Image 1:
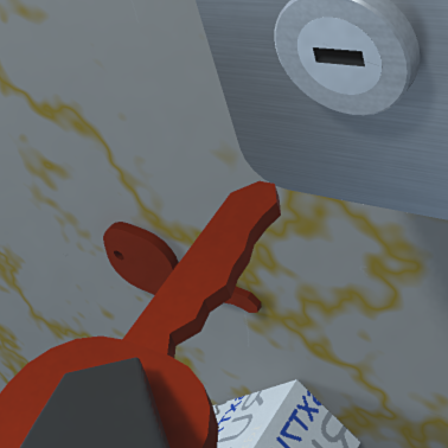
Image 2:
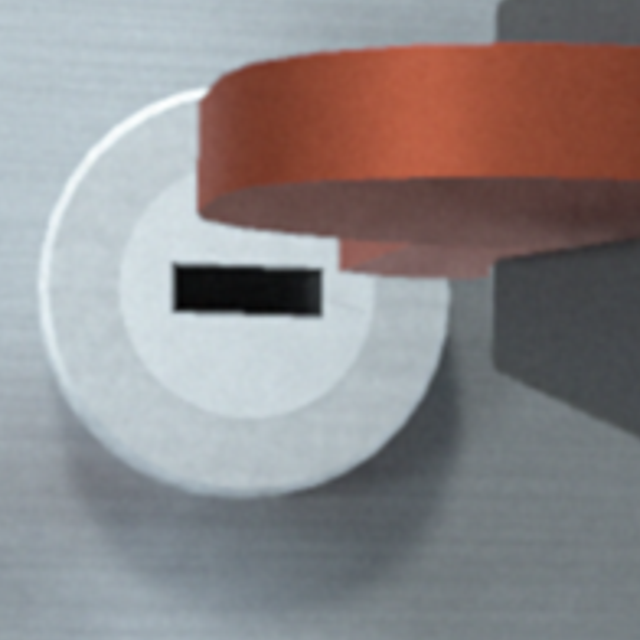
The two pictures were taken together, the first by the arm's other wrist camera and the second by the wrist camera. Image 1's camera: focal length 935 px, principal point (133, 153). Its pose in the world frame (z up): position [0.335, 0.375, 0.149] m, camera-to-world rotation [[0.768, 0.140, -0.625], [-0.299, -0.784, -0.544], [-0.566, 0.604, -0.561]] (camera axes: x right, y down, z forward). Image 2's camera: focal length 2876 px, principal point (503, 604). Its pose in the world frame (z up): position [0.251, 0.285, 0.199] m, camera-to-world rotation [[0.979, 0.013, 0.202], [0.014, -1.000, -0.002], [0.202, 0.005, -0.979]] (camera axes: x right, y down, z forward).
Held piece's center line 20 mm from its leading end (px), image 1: (190, 300)
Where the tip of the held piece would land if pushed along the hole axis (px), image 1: (364, 65)
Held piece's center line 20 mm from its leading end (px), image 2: (506, 219)
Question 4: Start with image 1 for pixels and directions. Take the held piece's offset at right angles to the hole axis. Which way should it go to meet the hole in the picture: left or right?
Left
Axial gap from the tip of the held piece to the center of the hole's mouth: 29 mm
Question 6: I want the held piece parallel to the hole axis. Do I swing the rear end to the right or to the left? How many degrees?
2.1 degrees left
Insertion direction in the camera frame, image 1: [0.57, -0.60, 0.56]
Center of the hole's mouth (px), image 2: (248, 290)
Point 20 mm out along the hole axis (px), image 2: (296, 247)
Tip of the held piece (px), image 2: (415, 252)
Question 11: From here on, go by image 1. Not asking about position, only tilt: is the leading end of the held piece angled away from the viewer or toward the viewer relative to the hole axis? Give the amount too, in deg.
2.3 degrees toward
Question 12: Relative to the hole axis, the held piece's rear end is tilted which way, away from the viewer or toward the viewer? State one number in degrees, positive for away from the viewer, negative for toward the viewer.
2.3
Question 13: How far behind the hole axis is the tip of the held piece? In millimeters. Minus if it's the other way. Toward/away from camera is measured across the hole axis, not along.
-2
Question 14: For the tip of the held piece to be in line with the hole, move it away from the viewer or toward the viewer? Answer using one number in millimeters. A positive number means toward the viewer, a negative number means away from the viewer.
-2
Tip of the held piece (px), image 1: (269, 188)
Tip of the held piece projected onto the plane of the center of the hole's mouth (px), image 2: (322, 314)
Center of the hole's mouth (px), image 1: (338, 56)
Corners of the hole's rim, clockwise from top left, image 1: (312, 47), (362, 50), (365, 66), (316, 62)
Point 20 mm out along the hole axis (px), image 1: (274, 135)
